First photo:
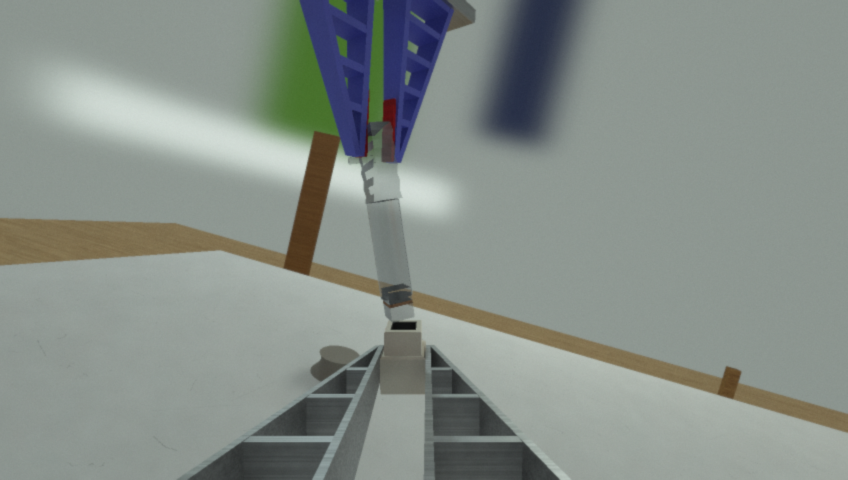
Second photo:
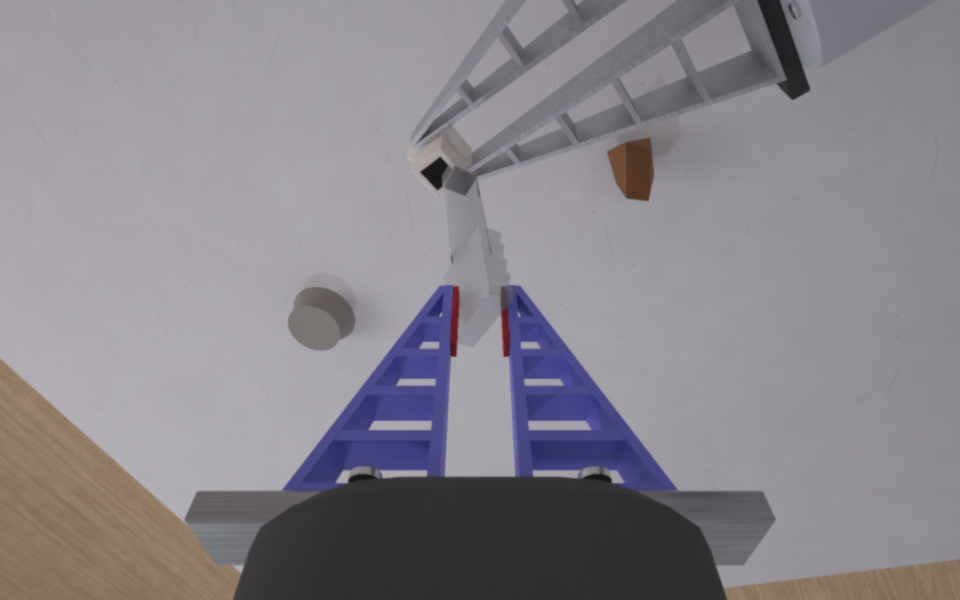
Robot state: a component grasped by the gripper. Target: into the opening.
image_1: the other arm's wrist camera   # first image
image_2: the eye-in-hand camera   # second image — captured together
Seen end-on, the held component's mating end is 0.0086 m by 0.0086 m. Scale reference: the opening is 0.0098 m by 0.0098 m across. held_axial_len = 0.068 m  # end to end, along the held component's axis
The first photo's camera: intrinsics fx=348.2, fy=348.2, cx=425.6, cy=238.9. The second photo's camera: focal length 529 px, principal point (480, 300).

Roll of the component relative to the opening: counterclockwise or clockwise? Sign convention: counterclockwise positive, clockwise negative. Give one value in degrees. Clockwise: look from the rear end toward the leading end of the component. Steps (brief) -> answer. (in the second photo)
Across its leading end, its midline runs from (447, 166) to (468, 175)
Matched to the opening, that would run from (450, 163) to (465, 178)
So it's rolled about 23° counterclockwise
So: 23

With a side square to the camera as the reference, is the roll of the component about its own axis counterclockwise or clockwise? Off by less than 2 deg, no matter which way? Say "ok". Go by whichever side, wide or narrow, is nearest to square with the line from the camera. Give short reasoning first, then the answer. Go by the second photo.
Across its leading end, its midline runs from (447, 166) to (468, 175)
Square to the camera, that would run from (446, 172) to (470, 169)
So it's rolled about 35° clockwise
So: Clockwise

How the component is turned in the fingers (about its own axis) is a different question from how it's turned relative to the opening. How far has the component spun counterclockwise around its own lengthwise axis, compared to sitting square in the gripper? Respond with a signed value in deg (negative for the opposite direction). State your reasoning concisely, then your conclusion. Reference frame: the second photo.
Across its leading end, its midline runs from (447, 166) to (468, 175)
Square in the fingers, that would run from (446, 171) to (470, 170)
So it's rolled about 29° clockwise
So: -29

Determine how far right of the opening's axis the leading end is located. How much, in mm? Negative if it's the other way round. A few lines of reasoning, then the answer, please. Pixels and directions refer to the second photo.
Leading end at (458, 171), opening at (438, 173)
Gap along the axis ≈ 6.2 mm
Pushed straight in, it lands at (458, 162)
Its miss has a component of 19.3 px right
Scale that way ≈ 2.83 px/mm
Offset = 19.3 / 2.83 = 6.8 mm
So: 6.8

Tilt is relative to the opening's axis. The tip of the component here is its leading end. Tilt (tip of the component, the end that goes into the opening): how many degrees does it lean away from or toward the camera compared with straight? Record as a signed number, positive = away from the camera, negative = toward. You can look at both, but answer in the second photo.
-6°

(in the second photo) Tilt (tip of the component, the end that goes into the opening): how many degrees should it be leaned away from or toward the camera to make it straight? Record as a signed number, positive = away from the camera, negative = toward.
6°

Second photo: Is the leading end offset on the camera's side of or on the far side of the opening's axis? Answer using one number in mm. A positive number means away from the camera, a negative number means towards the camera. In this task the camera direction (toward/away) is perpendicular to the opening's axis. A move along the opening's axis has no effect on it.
-4.8
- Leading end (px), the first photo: (399, 317)
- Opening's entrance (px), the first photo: (404, 325)
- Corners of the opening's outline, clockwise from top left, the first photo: (392, 321), (416, 321), (416, 330), (390, 330)
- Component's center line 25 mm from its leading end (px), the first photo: (390, 250)
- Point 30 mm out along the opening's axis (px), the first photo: (403, 249)
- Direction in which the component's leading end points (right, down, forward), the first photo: [0.13, 0.99, 0.10]
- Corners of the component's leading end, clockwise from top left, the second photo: (453, 157), (474, 166), (463, 184), (442, 175)
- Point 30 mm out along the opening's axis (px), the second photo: (436, 220)
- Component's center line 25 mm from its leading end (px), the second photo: (465, 217)
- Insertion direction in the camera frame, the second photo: [-0.03, -0.67, 0.74]
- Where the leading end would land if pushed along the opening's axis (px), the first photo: (400, 333)

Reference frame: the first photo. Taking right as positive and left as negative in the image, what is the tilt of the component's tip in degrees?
8°

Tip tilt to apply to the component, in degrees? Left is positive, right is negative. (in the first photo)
+8°
